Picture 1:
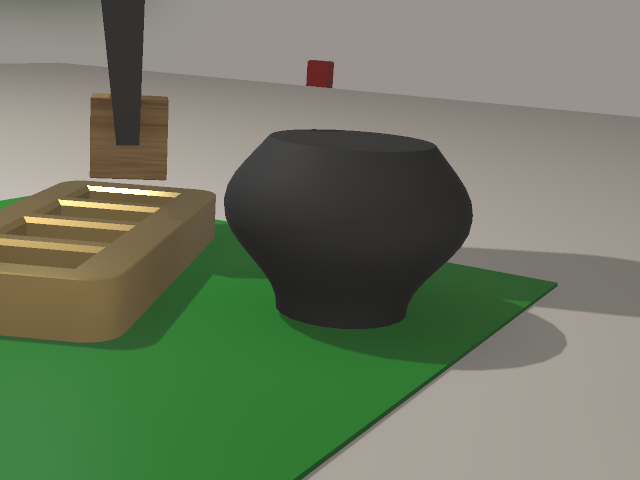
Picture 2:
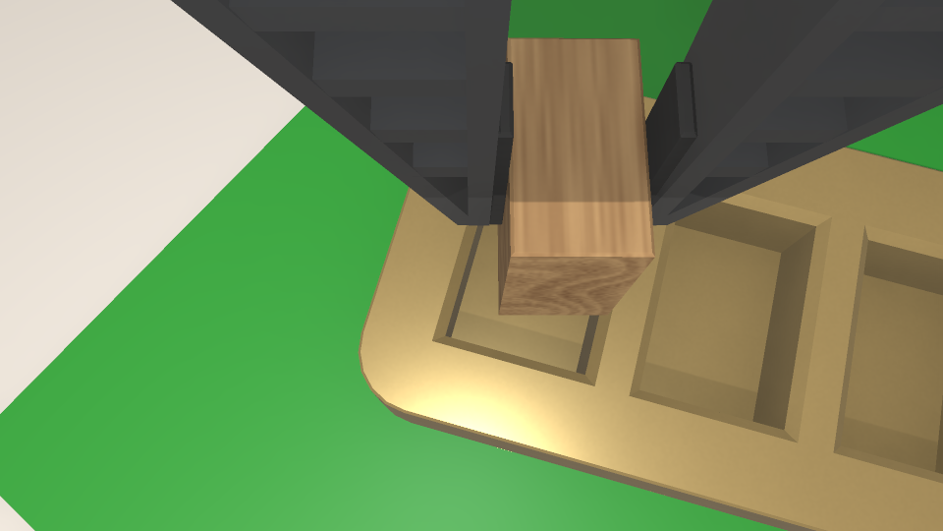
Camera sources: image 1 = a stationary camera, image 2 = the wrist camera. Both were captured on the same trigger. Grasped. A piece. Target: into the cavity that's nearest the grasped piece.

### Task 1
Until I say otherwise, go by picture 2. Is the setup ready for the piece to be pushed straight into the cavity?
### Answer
Not yet. Roll the piece 16 deg clockwise, as seen from its top. Then guide it straight in.
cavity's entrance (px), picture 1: [124, 194]
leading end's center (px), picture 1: [128, 175]
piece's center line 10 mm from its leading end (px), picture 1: [129, 151]
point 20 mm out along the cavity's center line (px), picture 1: [124, 146]
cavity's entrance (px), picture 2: [542, 251]
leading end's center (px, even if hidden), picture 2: [550, 226]
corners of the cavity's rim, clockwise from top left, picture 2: [501, 140], [633, 174], [586, 373], [445, 333]
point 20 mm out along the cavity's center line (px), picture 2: [555, 211]
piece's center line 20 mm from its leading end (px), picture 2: [565, 179]
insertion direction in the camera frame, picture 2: [-0.01, 0.29, 0.96]
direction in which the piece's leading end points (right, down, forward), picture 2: [-0.01, 0.29, 0.96]
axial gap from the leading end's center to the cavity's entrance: 8.1 mm
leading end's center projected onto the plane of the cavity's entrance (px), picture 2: [545, 242]
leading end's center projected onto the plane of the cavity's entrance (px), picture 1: [128, 195]
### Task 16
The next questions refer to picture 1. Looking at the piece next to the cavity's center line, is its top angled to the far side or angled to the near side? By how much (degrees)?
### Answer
0 deg
